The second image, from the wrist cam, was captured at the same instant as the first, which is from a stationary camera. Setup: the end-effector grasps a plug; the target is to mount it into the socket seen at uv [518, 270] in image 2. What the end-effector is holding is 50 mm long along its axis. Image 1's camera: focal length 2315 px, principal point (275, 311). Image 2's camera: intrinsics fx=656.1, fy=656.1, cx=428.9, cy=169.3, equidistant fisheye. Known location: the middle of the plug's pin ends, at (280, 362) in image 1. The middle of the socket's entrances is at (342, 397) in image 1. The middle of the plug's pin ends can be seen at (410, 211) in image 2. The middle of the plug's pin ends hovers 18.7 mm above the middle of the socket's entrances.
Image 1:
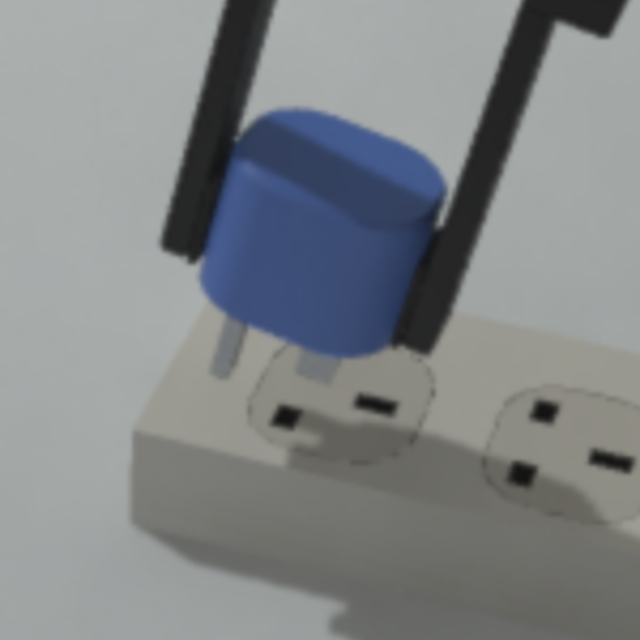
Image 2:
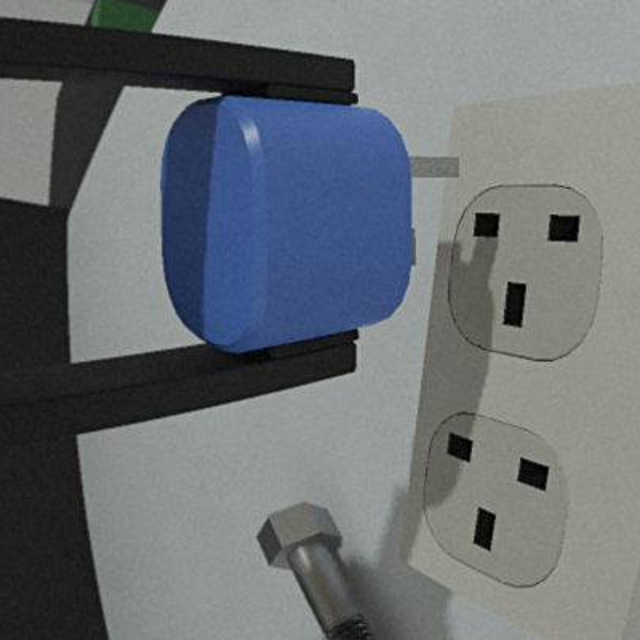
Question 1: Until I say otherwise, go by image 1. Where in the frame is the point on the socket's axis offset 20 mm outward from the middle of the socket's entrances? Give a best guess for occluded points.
(348, 324)

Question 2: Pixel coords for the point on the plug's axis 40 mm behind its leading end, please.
(330, 204)

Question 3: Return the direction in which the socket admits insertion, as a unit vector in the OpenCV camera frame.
[-0.05, 0.80, 0.60]

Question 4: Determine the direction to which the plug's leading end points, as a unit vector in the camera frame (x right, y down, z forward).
[-0.25, 0.80, 0.55]

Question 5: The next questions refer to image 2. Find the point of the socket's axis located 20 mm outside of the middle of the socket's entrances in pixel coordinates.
(452, 263)

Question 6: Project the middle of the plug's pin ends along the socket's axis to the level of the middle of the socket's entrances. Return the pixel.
(470, 222)

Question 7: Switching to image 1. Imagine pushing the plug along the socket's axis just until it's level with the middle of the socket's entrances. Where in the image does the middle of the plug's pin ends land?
(276, 430)

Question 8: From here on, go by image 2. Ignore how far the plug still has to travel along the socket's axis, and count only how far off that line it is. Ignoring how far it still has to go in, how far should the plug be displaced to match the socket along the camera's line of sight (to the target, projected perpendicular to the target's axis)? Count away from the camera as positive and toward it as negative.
-16.6 mm

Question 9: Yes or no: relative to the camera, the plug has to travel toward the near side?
Yes

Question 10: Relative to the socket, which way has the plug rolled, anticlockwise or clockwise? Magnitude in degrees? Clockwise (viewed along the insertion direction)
Clockwise, 1°

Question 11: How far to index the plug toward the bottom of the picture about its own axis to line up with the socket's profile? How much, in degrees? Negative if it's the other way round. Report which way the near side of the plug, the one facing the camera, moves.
-1

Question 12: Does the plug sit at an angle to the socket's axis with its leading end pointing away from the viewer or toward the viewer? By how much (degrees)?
Away, 6°

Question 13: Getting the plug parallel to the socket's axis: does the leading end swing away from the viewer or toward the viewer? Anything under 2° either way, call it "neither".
Toward

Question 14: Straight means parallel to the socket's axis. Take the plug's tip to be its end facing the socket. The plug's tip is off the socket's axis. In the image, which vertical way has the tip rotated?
Up

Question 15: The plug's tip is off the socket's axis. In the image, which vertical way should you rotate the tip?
Down
